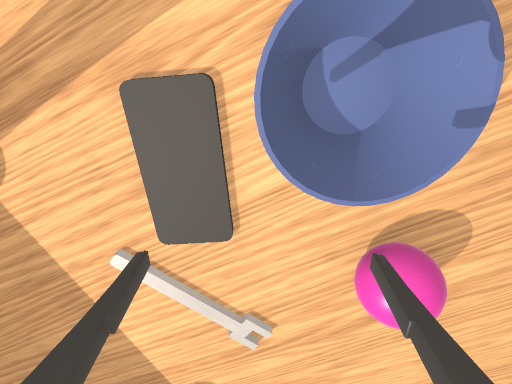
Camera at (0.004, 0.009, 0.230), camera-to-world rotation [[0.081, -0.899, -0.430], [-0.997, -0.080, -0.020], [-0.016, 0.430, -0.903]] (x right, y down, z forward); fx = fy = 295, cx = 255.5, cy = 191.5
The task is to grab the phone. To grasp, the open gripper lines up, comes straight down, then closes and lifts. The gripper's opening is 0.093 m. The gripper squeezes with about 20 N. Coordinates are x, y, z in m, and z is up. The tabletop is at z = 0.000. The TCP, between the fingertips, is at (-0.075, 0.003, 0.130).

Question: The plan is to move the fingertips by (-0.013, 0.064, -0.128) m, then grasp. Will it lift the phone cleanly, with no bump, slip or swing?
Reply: Yes
